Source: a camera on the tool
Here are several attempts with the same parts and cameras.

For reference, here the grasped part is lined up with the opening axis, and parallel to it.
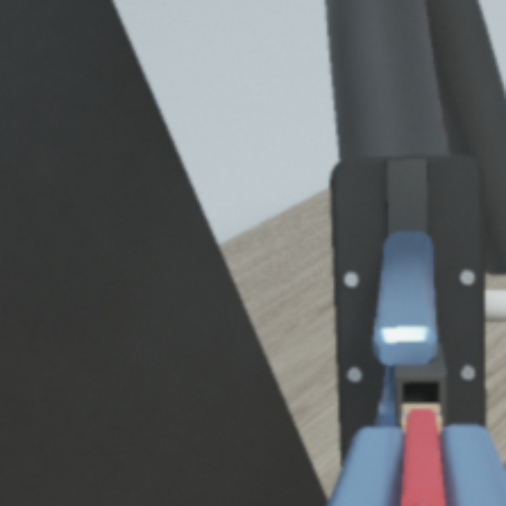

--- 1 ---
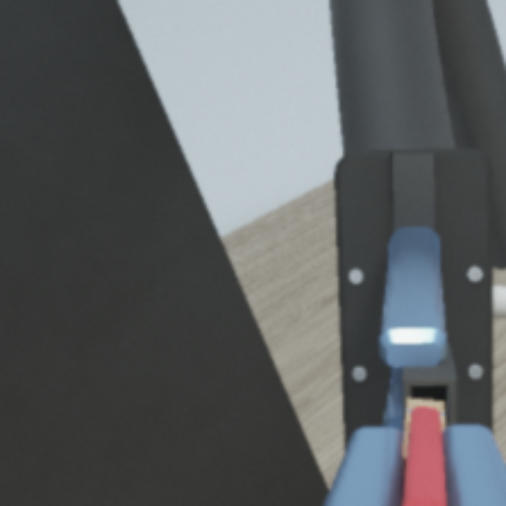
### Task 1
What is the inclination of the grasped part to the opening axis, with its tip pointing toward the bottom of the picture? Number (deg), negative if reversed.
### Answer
-1
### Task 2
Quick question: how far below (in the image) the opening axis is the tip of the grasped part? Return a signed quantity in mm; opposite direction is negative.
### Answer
0
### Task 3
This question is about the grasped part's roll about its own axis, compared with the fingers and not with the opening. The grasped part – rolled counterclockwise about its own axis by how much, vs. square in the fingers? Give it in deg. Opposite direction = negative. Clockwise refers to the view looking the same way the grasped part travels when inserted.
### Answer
-7
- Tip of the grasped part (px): (423, 417)
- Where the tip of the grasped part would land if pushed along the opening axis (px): (423, 403)
